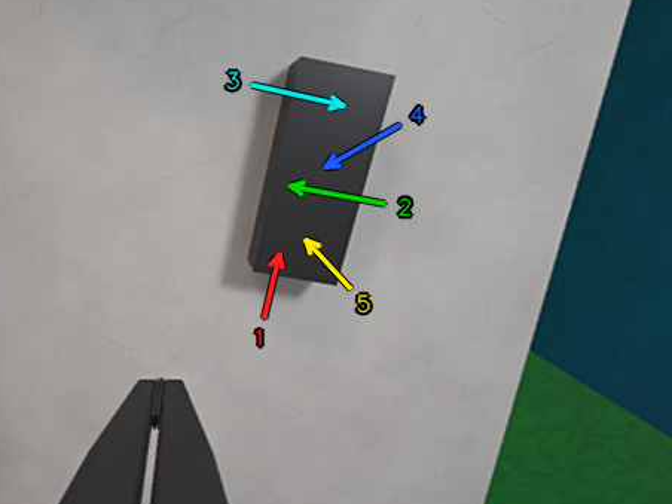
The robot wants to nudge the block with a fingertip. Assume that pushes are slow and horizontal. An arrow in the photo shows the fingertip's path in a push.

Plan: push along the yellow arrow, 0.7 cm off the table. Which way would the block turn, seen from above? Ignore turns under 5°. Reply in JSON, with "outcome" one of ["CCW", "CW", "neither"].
{"outcome": "CW"}
